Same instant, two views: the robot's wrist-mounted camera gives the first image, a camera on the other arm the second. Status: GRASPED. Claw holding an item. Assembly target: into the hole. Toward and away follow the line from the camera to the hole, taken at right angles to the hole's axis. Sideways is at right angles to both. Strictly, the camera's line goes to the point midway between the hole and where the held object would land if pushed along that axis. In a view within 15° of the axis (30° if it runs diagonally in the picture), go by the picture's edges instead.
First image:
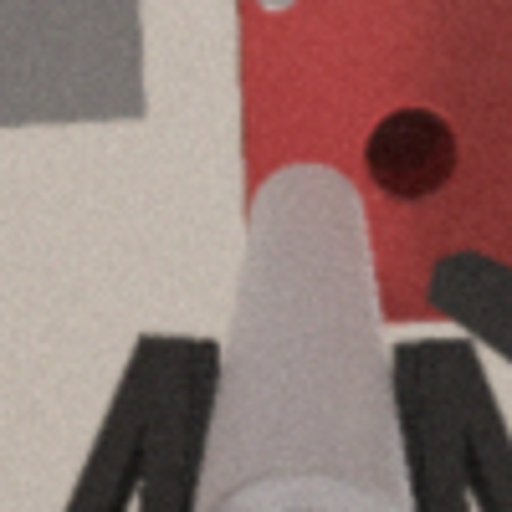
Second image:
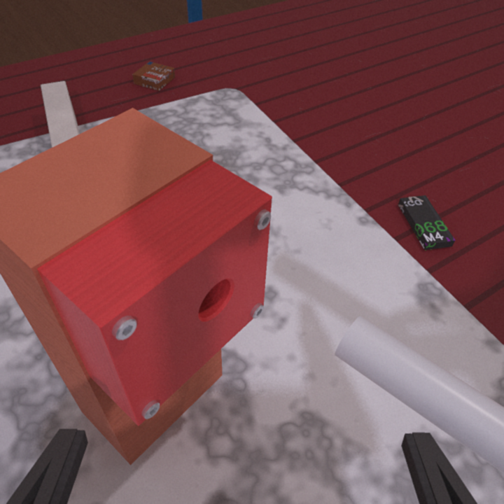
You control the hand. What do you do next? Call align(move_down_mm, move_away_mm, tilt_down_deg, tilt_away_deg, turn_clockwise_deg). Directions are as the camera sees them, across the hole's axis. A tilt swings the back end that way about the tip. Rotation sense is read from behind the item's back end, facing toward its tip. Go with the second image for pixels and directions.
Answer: align(15.4, -8.4, 1, -2, 0)
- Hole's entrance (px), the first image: (412, 154)
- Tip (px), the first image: (307, 217)
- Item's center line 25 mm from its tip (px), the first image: (306, 263)
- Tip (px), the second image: (348, 335)
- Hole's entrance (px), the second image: (216, 300)
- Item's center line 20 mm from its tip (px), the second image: (406, 374)
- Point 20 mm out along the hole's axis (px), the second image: (263, 336)
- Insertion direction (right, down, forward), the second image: [-0.75, -0.51, 0.42]
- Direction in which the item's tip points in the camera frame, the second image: [-0.77, -0.50, 0.40]
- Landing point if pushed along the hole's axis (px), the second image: (252, 269)
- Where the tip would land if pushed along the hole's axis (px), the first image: (299, 161)

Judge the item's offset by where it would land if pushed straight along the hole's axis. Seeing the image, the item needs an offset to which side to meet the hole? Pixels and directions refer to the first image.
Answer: The right
